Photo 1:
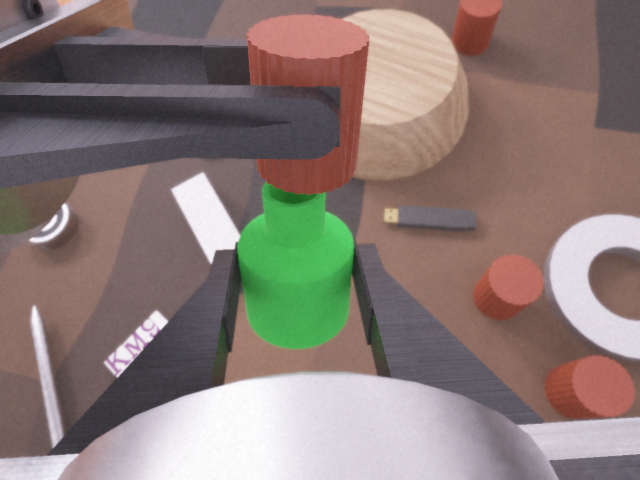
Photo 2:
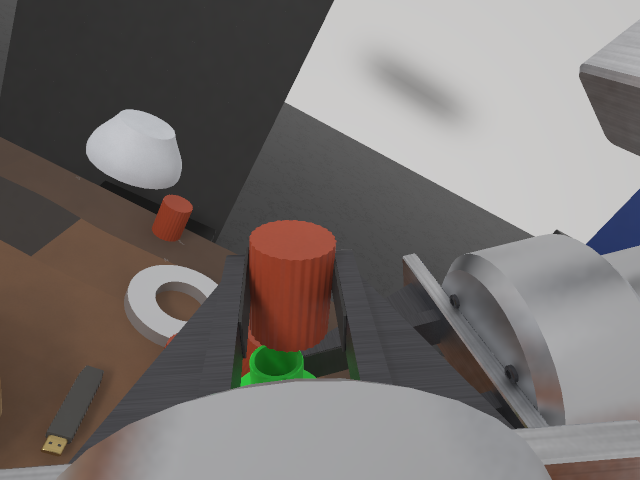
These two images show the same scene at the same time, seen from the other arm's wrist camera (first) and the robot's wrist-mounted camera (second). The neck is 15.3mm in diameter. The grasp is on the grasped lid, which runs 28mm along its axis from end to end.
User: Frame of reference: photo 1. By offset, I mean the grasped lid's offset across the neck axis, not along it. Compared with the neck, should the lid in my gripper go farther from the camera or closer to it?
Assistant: It should go farther from the camera.
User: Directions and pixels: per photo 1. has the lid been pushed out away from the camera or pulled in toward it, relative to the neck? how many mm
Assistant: pulled in toward the camera, 4.0 mm
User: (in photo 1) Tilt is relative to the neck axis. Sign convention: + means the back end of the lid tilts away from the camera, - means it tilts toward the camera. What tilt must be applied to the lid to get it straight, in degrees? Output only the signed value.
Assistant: +3
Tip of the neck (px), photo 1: (293, 188)
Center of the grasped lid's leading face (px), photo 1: (306, 164)
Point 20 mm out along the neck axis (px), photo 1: (291, 110)
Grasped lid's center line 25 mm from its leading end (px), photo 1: (308, 50)
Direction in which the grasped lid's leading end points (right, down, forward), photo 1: [-0.03, 0.72, 0.69]
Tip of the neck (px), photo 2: (276, 359)
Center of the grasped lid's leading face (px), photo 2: (288, 325)
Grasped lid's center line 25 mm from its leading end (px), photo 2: (292, 247)
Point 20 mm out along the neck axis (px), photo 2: (275, 302)
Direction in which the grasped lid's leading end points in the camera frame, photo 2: [-0.07, 0.88, 0.46]
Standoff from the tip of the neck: 9.2 mm
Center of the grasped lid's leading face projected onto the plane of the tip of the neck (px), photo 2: (288, 350)
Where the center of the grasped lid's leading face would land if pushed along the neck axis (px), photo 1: (307, 197)
